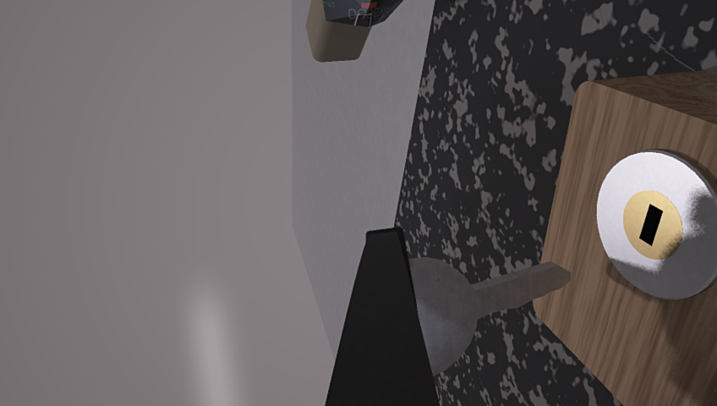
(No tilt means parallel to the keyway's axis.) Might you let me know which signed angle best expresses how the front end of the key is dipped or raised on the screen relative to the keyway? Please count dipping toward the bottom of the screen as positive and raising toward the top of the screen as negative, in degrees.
-4°
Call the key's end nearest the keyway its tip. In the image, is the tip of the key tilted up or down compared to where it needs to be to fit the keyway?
up
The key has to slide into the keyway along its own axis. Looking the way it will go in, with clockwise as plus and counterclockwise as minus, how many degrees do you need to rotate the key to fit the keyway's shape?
+11°
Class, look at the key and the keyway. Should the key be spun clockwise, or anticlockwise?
clockwise
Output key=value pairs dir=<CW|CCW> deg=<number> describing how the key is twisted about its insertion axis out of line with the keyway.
dir=CCW deg=11
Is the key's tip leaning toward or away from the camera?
It's leaning toward the camera.
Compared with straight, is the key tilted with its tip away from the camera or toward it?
It's tilted with its tip toward the camera.
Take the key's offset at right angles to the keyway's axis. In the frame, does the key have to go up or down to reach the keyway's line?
It has to go up in the frame.
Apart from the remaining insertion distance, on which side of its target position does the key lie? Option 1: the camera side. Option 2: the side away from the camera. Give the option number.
2
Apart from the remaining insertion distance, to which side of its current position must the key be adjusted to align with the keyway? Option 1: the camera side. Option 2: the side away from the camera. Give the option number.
1
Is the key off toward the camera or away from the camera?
away from the camera
